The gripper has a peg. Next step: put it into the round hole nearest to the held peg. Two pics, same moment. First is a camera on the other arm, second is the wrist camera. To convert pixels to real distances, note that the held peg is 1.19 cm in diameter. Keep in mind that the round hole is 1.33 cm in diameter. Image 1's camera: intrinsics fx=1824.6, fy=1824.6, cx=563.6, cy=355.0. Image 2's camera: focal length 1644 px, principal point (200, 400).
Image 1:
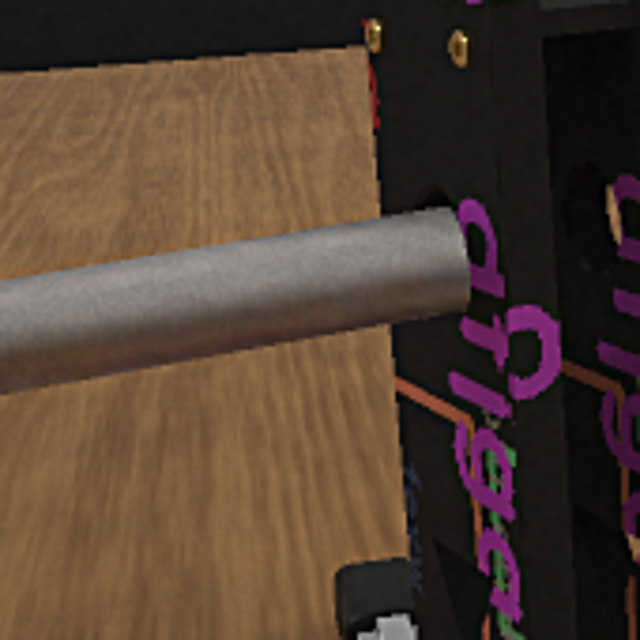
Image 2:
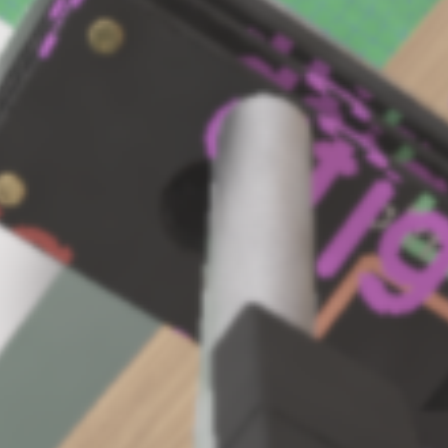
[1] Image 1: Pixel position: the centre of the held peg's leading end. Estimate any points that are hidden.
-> (454, 258)
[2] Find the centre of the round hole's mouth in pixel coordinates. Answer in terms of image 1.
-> (438, 244)
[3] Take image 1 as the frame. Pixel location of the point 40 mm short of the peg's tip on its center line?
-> (94, 321)
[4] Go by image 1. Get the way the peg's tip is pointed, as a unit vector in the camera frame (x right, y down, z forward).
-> [0.94, -0.18, 0.29]
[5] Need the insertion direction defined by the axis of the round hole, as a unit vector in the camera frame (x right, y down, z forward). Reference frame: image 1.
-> [0.87, -0.18, 0.46]
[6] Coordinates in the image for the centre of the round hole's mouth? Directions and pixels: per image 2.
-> (215, 209)
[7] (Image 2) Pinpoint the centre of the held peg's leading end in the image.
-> (263, 139)
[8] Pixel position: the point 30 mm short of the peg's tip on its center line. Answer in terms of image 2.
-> (260, 263)
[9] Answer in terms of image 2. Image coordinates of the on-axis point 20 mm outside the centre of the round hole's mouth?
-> (218, 266)
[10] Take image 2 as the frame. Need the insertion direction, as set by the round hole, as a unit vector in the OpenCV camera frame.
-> [-0.01, -0.44, 0.90]
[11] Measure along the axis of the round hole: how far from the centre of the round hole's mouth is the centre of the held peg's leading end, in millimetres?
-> 4 mm
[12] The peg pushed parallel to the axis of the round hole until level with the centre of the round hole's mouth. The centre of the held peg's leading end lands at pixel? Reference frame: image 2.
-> (262, 130)
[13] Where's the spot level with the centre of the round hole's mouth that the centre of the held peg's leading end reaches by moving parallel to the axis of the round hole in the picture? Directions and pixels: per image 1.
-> (483, 253)
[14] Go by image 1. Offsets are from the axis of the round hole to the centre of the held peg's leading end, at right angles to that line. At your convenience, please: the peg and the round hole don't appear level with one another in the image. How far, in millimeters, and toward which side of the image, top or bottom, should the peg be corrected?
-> Toward the top, 2 mm
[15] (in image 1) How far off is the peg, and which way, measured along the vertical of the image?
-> 2 mm toward the bottom
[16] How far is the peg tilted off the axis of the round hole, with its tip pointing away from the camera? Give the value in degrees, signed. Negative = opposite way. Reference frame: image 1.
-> -10
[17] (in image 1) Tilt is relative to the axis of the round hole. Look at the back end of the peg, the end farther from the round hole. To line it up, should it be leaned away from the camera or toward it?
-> Toward it
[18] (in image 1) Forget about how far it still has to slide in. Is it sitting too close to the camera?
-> Yes
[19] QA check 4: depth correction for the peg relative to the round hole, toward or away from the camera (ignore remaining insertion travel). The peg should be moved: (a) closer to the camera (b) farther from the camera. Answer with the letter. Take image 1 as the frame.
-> b
